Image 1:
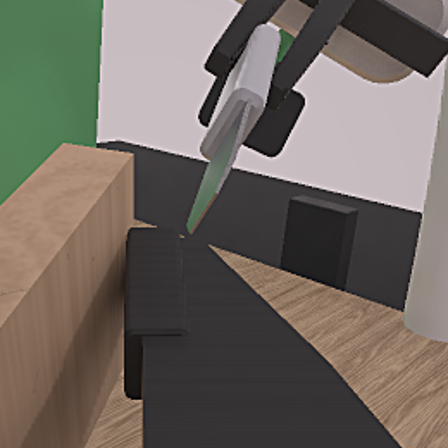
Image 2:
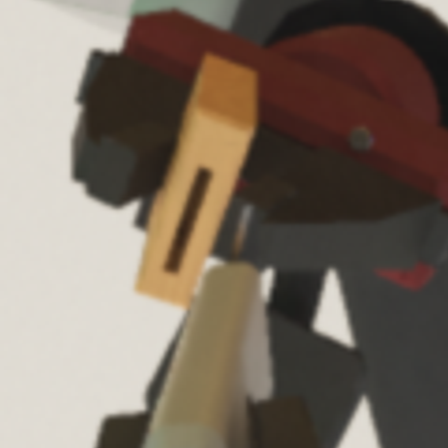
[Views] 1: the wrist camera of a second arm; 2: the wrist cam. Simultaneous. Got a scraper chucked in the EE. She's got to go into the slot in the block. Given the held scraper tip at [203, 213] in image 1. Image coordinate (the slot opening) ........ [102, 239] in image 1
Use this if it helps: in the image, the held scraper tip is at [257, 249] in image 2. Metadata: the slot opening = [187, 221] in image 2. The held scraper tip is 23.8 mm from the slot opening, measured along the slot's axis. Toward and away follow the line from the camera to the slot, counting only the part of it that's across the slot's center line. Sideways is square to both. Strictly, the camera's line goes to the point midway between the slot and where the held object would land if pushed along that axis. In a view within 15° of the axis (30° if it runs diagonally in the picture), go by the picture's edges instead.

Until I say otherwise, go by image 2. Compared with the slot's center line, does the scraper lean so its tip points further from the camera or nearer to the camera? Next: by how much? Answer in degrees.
1° further

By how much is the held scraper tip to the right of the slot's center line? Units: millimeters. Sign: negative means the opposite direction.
12

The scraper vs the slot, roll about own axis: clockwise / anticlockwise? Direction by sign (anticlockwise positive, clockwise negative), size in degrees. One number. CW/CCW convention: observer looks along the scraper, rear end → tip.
25

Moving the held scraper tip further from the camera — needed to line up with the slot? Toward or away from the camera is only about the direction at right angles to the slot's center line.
yes

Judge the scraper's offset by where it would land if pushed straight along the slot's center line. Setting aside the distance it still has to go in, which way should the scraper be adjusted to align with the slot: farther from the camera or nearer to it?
Farther

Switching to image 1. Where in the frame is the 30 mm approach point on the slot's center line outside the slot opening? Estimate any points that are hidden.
[158, 157]

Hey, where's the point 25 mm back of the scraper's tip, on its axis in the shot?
[222, 155]

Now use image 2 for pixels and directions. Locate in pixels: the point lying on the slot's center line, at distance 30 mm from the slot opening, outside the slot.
[178, 278]

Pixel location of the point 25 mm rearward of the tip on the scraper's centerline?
[245, 299]

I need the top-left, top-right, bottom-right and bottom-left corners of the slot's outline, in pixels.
[198, 165], [214, 171], [177, 276], [161, 270]

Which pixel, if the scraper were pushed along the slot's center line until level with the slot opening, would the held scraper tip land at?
[258, 205]

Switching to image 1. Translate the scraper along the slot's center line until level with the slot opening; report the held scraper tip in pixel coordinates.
[167, 289]
